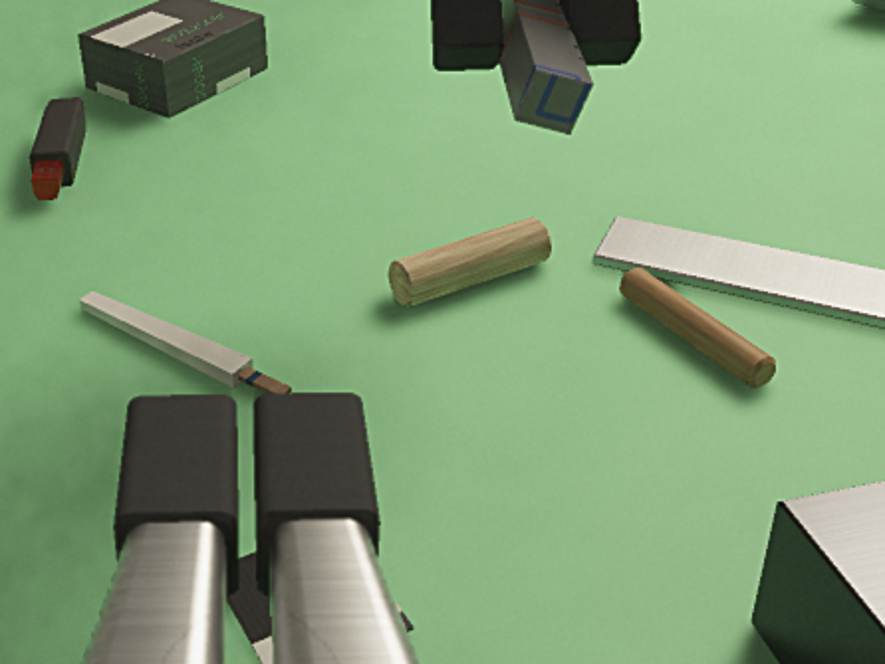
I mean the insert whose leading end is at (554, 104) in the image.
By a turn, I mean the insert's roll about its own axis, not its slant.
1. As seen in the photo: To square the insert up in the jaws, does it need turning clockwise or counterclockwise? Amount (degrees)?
18° counterclockwise
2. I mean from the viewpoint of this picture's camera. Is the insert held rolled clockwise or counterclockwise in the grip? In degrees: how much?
18° clockwise
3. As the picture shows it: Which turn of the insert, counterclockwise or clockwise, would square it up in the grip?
counterclockwise
